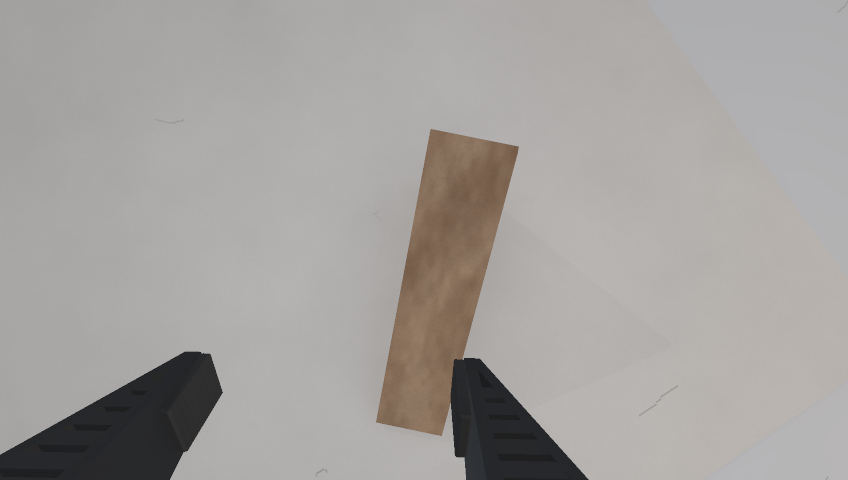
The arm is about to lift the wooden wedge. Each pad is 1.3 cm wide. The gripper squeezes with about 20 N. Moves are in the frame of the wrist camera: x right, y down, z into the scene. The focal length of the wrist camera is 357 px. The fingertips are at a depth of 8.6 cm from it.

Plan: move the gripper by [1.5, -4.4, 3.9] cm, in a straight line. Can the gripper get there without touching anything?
No
